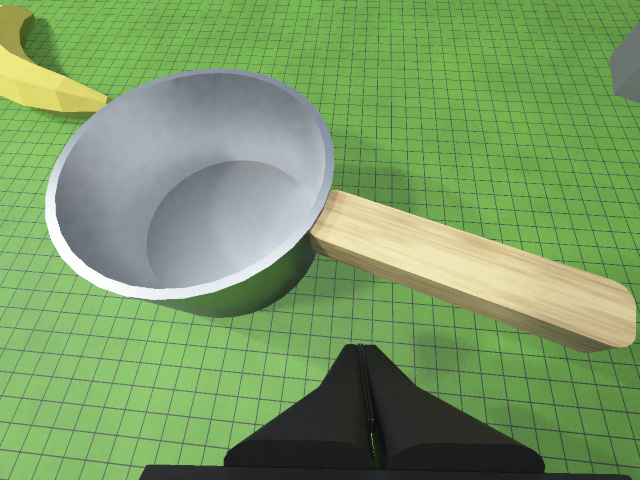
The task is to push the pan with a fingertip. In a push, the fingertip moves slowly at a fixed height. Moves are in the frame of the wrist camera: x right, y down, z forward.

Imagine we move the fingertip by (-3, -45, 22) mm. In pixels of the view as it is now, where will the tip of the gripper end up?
(345, 218)

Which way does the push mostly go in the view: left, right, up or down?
up

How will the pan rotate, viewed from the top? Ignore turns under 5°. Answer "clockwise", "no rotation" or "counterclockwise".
counterclockwise

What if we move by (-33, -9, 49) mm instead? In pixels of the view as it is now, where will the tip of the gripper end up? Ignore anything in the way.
(279, 295)

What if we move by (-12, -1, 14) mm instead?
(323, 333)

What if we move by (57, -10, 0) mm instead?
(532, 319)

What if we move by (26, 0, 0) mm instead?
(439, 348)
